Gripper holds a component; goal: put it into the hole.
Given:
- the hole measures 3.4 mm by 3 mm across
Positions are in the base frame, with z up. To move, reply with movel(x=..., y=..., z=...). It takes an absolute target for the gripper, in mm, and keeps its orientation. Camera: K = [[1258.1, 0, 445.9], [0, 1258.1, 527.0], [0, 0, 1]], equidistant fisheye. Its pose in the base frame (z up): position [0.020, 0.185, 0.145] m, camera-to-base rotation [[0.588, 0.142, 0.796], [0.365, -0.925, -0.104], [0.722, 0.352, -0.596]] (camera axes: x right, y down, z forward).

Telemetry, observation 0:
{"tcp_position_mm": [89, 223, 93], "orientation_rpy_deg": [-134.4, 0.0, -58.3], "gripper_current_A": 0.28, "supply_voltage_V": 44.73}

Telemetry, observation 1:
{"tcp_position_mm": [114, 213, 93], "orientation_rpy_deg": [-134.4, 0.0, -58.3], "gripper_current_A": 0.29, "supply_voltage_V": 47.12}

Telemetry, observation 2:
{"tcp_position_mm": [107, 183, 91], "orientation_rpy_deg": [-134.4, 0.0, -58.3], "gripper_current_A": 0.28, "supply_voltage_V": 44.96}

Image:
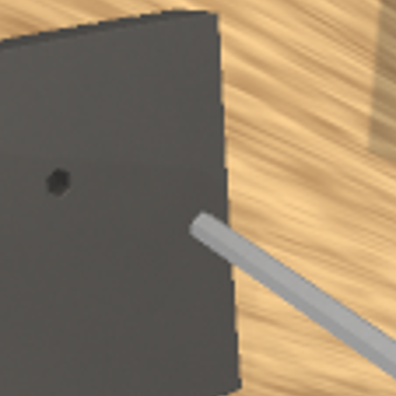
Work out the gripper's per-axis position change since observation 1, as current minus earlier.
[-7, -30, -2]
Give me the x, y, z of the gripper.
[107, 183, 91]
